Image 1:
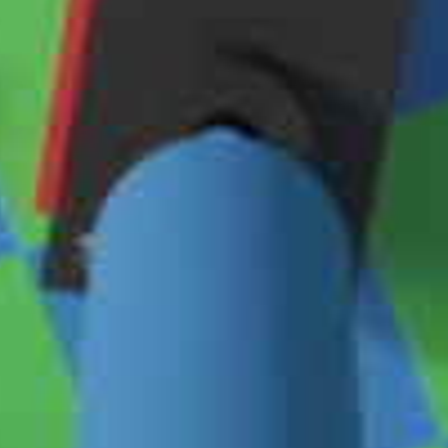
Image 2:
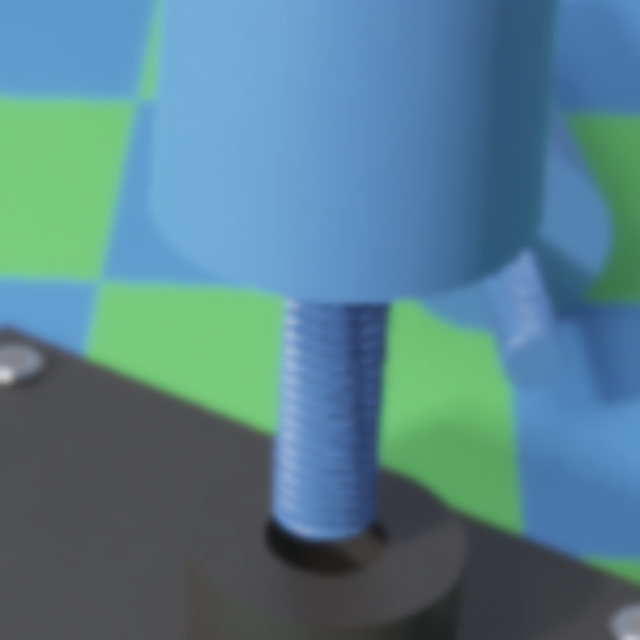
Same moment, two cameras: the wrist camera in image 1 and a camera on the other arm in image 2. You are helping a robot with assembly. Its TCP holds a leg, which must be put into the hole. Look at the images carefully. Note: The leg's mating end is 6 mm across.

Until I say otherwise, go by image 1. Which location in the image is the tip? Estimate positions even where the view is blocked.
(221, 158)
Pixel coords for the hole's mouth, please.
(227, 148)
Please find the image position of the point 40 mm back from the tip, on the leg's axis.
(218, 401)
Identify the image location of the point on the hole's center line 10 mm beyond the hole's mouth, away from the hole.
(227, 192)
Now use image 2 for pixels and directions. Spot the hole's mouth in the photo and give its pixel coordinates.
(325, 536)
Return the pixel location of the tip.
(323, 509)
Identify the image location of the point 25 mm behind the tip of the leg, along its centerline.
(349, 124)
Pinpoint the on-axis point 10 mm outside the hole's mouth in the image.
(334, 398)
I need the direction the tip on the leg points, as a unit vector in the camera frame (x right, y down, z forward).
[0.04, 0.80, 0.60]
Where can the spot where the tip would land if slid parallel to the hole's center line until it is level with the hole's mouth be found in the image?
(321, 542)
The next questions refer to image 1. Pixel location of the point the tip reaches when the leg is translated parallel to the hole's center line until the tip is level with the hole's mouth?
(221, 148)
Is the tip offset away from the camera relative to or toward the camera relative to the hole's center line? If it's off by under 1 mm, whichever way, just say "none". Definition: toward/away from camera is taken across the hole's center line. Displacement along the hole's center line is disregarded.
none
